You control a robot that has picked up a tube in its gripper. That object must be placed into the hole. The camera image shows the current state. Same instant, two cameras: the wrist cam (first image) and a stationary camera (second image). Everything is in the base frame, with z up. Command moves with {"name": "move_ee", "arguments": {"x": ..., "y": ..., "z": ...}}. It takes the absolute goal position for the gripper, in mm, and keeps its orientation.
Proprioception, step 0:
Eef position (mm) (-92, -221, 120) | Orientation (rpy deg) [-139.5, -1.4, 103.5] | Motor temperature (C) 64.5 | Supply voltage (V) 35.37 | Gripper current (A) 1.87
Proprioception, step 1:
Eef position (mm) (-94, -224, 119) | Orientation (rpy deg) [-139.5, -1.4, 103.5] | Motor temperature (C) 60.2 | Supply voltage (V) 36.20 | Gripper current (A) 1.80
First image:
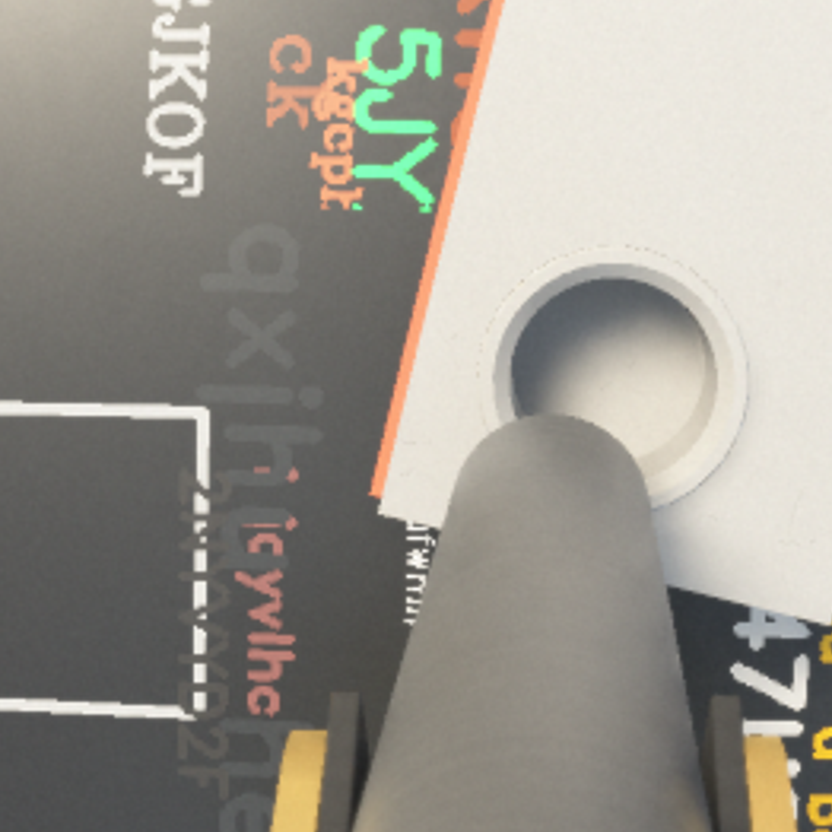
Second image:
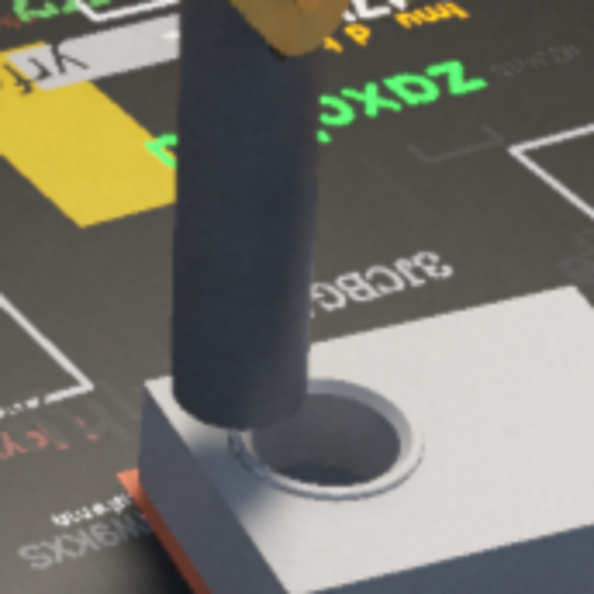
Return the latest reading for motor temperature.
60.2 C
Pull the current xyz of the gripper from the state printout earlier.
(-94, -224, 119)
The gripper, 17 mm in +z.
{"name": "move_ee", "arguments": {"x": -94, "y": -224, "z": 136}}
